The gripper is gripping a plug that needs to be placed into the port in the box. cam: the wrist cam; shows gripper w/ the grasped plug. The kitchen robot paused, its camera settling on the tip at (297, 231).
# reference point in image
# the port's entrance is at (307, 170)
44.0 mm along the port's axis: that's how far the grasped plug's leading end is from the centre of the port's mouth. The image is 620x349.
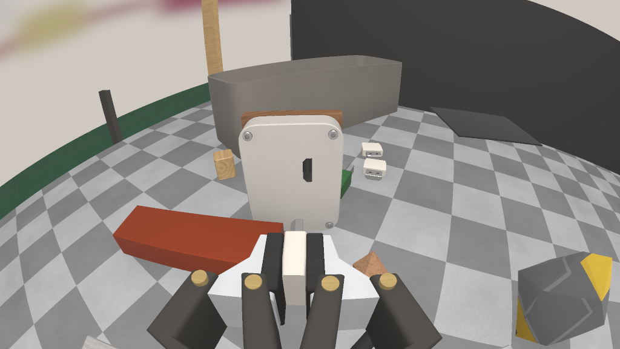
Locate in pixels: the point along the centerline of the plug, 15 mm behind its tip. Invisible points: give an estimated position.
(296, 263)

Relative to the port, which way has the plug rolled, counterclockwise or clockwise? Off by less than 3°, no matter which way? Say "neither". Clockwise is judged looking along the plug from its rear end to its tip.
neither

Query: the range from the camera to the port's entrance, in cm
13.1 cm

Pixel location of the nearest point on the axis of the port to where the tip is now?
(306, 232)

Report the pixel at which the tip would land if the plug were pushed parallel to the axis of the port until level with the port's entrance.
(300, 170)

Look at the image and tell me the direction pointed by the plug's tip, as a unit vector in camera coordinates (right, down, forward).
[0.00, -0.53, 0.85]
